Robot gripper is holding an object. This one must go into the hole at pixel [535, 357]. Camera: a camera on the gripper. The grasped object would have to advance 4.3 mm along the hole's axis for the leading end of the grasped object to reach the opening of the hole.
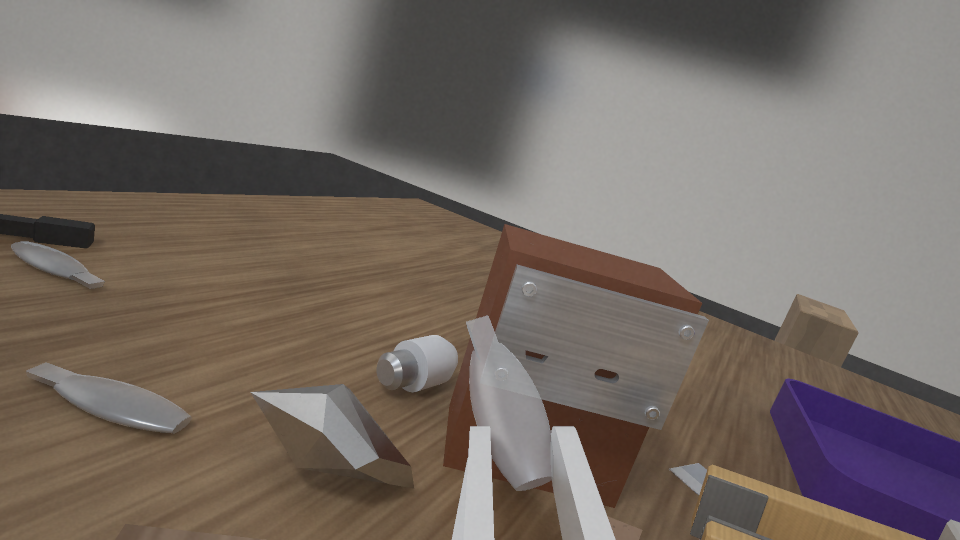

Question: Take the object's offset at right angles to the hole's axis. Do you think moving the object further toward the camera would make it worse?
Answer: Yes

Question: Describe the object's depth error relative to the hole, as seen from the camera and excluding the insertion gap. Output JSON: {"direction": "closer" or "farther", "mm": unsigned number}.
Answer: {"direction": "closer", "mm": 16}

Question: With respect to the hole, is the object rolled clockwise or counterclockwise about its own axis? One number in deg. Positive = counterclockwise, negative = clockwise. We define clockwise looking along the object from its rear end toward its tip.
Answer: 28

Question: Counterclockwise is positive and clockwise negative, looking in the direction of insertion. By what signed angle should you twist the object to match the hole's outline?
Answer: -28°

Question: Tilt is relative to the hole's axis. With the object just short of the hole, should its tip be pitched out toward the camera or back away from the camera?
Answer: Back away from the camera

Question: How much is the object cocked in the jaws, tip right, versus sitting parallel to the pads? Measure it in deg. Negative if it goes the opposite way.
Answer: -14

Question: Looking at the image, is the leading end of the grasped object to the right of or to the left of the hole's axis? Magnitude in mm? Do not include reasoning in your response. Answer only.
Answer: 17 mm left

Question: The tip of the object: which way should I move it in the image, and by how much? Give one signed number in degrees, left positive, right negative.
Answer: -11°

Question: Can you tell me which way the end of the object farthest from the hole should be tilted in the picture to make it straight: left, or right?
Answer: Left

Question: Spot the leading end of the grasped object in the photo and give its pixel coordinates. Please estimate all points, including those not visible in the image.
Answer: (477, 321)

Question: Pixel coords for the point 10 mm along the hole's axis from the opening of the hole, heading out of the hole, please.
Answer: (539, 371)

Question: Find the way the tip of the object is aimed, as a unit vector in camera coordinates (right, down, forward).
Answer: [-0.24, -0.59, 0.77]

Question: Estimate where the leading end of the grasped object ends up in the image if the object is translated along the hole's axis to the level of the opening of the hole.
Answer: (477, 316)
